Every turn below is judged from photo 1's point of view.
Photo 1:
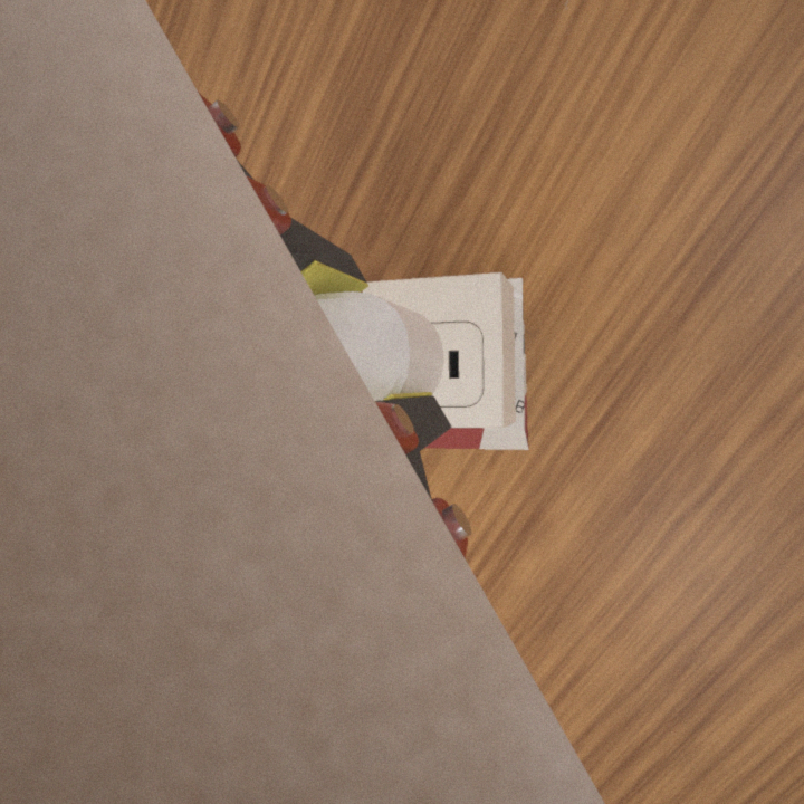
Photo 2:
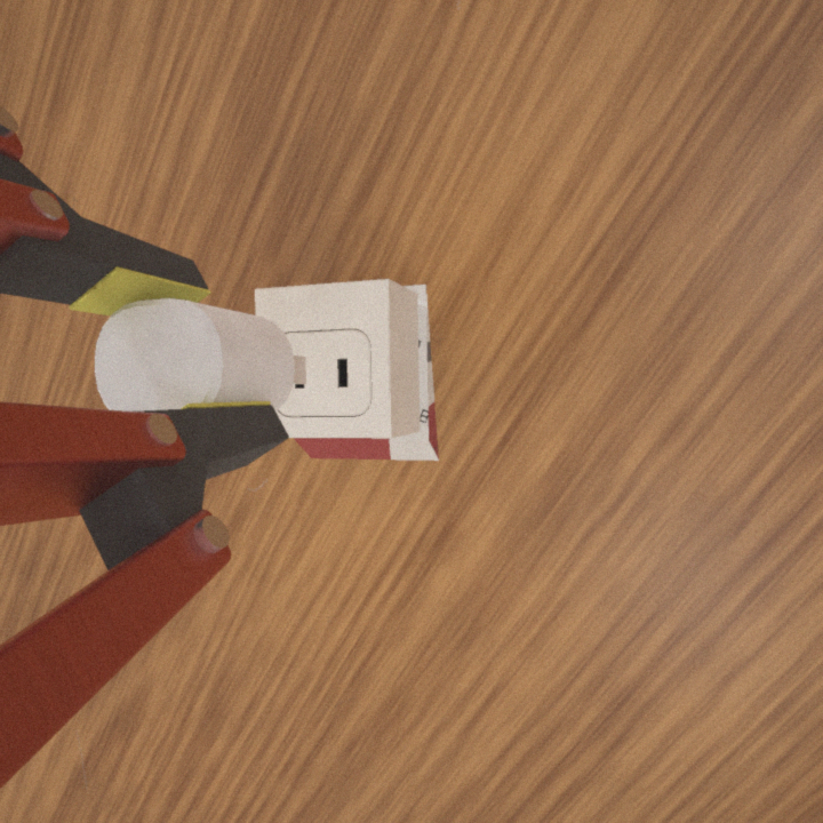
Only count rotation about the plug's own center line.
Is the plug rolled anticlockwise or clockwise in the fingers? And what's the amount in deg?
clockwise, 30°
